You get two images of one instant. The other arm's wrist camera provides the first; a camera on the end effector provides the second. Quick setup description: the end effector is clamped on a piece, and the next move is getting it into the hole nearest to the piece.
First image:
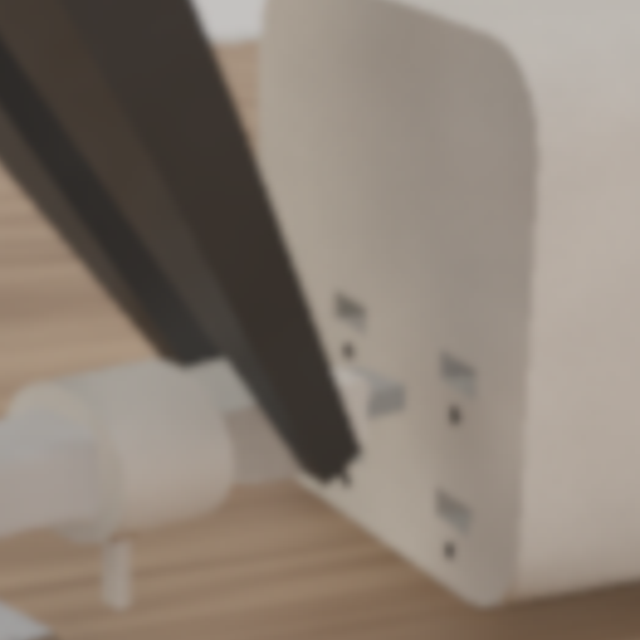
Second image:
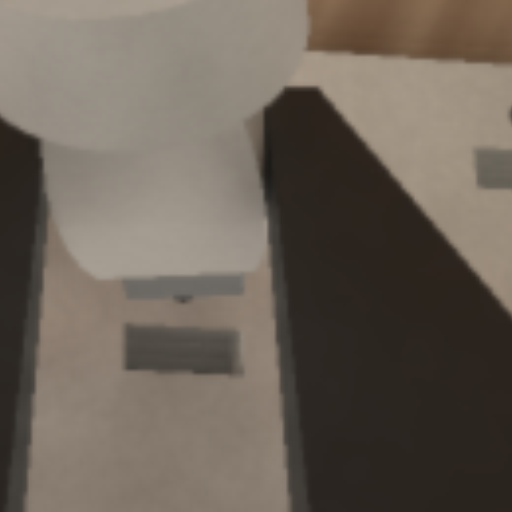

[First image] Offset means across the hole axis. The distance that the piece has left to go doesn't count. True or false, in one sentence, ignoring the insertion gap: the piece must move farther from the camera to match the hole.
True, it must move farther from the camera.
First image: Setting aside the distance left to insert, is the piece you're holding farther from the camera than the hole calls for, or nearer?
Nearer
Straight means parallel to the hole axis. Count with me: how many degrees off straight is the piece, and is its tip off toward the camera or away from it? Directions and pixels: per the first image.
13.8 degrees, away from the camera.
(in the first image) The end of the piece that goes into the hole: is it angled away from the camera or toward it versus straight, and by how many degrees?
Away from the camera, 13.8°
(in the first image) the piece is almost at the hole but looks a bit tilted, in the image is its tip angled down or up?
its tip is angled up.
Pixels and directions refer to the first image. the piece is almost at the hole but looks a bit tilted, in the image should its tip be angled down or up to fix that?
its tip should be angled down.
